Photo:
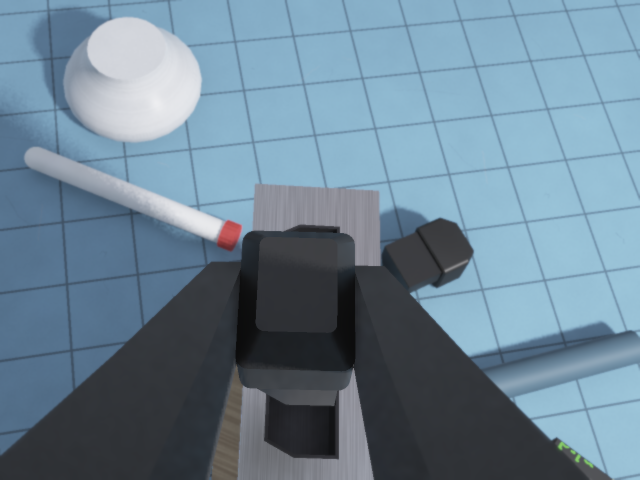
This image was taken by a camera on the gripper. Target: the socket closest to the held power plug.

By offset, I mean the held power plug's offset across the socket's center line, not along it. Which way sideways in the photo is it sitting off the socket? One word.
left
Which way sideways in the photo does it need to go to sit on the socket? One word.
right
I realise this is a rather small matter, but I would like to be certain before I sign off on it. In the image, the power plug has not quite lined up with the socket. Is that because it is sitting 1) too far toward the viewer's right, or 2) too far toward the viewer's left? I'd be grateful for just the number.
2
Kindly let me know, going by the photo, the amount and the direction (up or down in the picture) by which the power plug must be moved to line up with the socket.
Down, 1.3 mm
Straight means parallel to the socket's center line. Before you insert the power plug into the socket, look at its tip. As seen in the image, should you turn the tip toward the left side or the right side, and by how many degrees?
The left side, 3 degrees
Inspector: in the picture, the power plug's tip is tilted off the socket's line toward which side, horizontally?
Right
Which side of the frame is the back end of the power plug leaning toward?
Left
